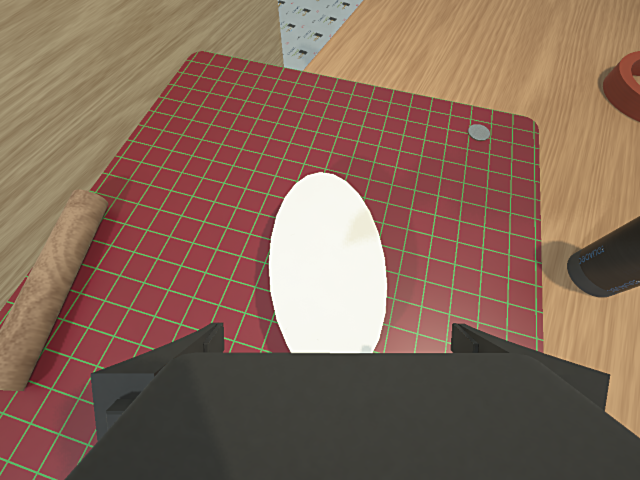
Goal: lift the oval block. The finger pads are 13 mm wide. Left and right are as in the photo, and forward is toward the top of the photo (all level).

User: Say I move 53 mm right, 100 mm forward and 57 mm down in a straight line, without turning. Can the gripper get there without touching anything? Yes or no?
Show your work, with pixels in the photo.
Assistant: Path of the gripper's tip: (338, 336) to (399, 214)
Height above the table: 113 mm to 56 mm
Nothing is in the way.
Answer: Yes
